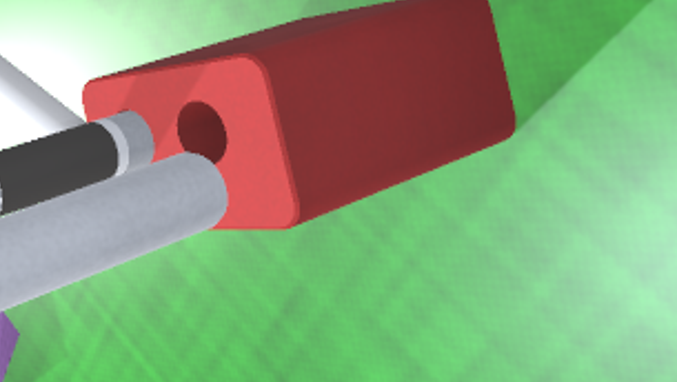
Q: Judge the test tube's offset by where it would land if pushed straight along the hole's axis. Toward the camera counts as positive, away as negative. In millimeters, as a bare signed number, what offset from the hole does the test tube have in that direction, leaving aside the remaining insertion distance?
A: 27
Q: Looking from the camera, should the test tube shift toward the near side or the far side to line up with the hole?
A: Far side
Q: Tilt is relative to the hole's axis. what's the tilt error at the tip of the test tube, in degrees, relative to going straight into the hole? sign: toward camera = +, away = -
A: +2.8°
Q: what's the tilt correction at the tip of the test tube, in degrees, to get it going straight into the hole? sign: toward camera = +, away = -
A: -2.8°
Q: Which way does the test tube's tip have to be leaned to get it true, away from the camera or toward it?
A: Away
